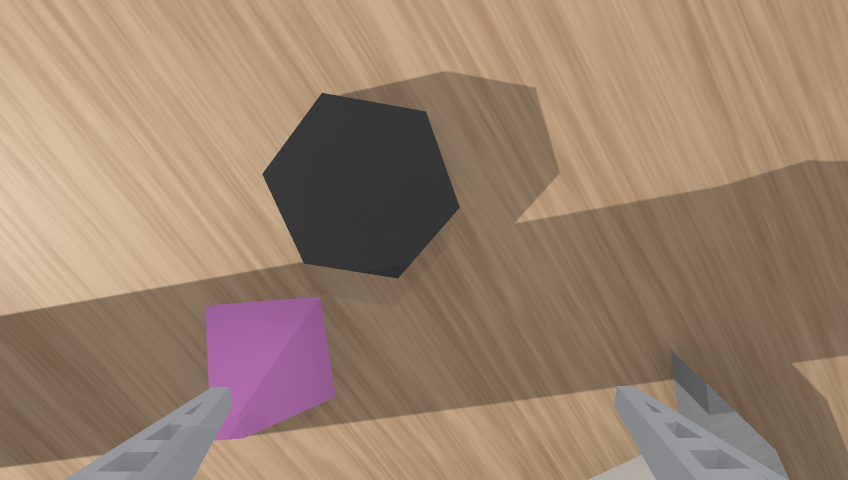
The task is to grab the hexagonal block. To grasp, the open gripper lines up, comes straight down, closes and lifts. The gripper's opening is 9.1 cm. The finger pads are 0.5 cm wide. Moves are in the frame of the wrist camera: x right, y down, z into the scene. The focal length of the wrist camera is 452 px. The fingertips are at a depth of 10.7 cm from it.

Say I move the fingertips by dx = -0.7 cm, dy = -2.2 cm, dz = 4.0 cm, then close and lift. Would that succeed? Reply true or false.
false

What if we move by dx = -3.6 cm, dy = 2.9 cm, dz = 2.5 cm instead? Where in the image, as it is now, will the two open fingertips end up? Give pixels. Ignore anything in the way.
[145, 465] and [457, 464]

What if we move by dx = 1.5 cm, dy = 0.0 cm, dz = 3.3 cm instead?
[325, 359] and [619, 359]

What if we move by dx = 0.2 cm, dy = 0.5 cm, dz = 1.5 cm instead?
[261, 397] and [598, 396]

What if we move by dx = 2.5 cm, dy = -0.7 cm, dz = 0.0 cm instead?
[335, 369] and [719, 368]
